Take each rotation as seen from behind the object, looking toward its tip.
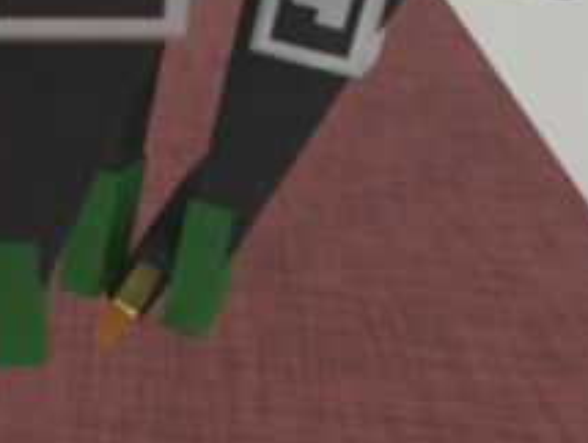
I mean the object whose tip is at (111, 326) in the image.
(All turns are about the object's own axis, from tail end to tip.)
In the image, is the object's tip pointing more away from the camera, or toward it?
toward
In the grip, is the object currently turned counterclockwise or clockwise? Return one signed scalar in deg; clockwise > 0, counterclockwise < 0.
-21
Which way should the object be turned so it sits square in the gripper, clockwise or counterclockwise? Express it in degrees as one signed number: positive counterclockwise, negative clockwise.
-21
